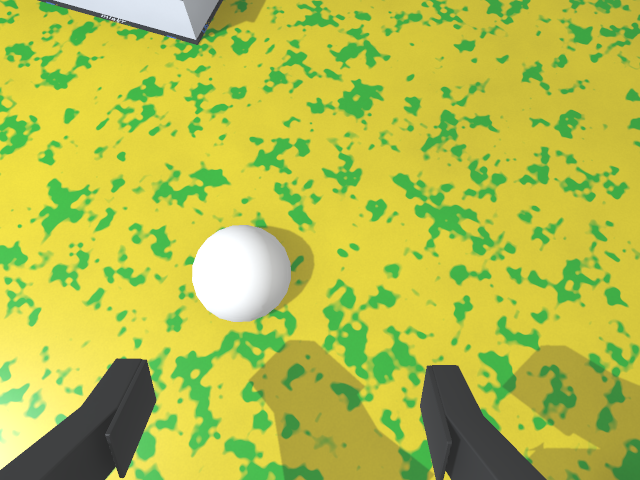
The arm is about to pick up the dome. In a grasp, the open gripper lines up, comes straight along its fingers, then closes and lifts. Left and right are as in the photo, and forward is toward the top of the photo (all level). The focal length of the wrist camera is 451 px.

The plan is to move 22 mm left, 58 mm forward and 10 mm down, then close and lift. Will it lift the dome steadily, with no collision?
No
